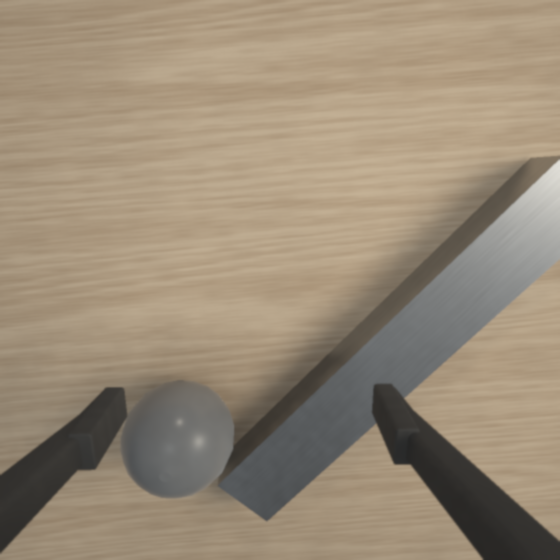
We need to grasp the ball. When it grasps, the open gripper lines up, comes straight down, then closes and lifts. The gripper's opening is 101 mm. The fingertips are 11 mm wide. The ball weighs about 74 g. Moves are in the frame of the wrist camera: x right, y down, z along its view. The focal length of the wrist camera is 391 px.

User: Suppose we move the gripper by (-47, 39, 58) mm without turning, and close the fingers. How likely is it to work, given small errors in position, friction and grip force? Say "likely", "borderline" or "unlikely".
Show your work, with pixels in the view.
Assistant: Open fingertips: (83, 440) and (265, 437)
Their height above the table: 34 mm
Way in: clear.
The fingers overlap it by 28 mm from their tips.
Width at the pads: 61 mm
Once gripped, the pads press on it about 10° from head-on.
Weight: about 74 g
Center of mass: (179, 436), 1 mm horizontally from the middle of where it's gripped
The pads can hold that.
Answer: likely

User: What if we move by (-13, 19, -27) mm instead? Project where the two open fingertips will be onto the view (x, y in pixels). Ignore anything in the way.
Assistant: (56, 482) and (352, 477)

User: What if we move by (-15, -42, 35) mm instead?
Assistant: (123, 296) and (325, 294)

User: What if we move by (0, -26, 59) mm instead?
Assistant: (168, 323) and (347, 321)
